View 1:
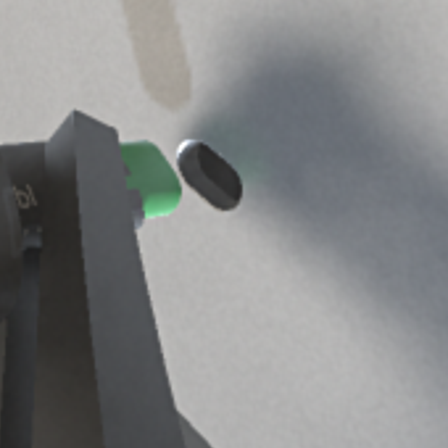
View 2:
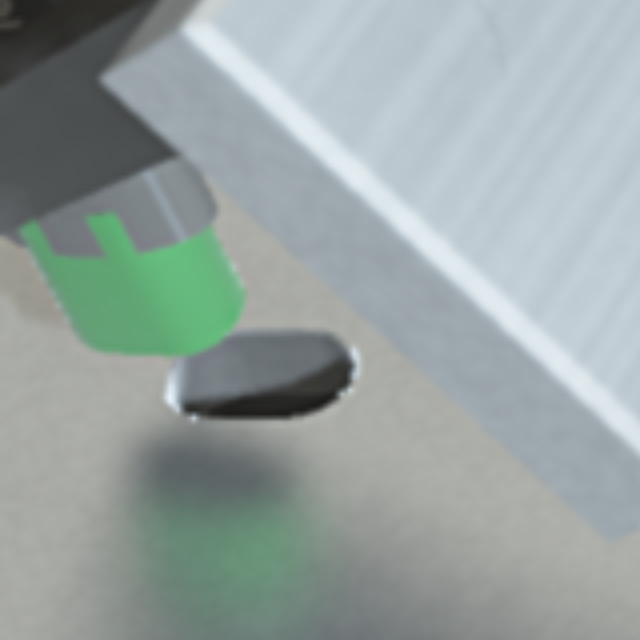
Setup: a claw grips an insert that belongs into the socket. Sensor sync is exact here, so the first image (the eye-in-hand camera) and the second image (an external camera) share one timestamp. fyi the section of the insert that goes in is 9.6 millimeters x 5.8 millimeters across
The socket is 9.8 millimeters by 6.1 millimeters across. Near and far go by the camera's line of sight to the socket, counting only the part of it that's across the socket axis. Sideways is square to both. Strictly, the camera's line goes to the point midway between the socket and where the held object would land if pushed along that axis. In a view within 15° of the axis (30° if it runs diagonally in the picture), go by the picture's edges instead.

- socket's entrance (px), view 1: (208, 175)
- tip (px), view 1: (156, 176)
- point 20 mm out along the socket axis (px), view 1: (111, 208)
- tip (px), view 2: (162, 316)
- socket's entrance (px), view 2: (261, 373)
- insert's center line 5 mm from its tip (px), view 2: (125, 249)
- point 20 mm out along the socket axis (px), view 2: (176, 99)
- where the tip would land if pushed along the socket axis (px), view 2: (188, 394)
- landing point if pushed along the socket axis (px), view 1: (183, 167)
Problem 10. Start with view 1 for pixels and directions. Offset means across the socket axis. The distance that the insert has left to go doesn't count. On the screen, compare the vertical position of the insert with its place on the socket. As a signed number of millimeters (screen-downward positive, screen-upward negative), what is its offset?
-1.8 mm
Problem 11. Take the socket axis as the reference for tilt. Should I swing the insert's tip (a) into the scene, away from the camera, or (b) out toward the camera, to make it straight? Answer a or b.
a
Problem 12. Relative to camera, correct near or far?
Near
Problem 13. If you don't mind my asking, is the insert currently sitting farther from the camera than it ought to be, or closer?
farther
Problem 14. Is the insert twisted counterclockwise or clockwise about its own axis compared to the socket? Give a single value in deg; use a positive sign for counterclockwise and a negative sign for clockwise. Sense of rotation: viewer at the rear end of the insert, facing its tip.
-11
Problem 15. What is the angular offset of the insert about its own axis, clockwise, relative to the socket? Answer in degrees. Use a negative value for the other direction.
11
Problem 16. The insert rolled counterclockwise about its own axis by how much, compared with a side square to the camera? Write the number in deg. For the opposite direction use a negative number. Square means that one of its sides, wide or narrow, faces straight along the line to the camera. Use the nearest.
36
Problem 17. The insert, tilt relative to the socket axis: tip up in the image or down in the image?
down
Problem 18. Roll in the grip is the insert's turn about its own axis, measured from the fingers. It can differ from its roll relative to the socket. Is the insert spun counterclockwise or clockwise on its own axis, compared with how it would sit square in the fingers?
counterclockwise
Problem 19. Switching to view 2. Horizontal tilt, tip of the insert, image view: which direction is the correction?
Left
